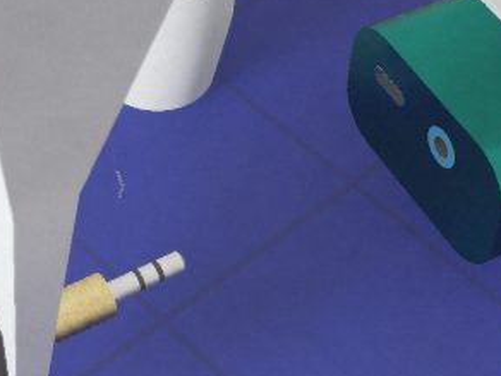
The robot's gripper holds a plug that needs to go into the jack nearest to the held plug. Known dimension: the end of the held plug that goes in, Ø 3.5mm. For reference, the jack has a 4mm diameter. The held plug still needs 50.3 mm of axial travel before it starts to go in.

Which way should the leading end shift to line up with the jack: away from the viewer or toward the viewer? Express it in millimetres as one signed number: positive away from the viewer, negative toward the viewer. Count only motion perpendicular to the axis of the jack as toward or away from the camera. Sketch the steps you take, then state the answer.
Leading end at (182, 260), jack at (441, 147)
Gap along the axis ≈ 50.3 mm
Pushed straight in, it lands at (439, 156)
Its miss has a component of 5.4 px away from the viewer
Scale that way ≈ 2.76 px/mm
Offset = 5.4 / 2.76 = 2.0 mm
Answer: -2.0
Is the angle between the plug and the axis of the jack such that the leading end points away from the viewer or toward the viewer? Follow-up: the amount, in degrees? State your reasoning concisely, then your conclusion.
If it were straight, the plug would be seen about 72° from end-on
It's seen about 72° from end-on
Its tail end leans 72 - 72 = 0°
Answer: 0°
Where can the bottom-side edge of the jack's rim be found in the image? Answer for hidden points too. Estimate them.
(445, 158)
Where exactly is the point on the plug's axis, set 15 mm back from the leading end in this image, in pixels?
(100, 297)
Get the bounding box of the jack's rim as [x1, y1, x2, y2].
[434, 136, 448, 158]
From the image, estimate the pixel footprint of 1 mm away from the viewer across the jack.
2.8
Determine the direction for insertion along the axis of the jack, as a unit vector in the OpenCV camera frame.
[0.89, -0.32, 0.32]
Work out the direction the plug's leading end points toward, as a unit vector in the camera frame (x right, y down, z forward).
[0.88, -0.36, 0.31]
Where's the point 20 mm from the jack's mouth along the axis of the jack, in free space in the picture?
(342, 187)
